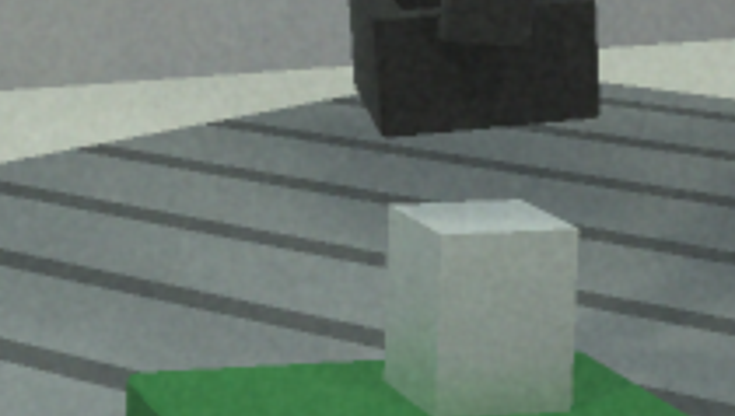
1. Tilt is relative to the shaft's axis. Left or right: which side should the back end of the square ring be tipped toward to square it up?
Right

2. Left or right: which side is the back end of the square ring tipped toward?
Left

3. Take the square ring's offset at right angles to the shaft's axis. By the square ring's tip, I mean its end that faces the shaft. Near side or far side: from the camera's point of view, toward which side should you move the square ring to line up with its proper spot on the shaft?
Near side

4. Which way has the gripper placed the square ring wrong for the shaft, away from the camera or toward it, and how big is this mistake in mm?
Away from the camera, 3.1 mm.

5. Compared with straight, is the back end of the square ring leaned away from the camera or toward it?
Toward the camera

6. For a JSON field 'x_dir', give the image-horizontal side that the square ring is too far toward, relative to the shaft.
left

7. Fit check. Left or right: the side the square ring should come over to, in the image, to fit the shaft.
Right

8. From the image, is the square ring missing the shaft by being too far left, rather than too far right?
Yes
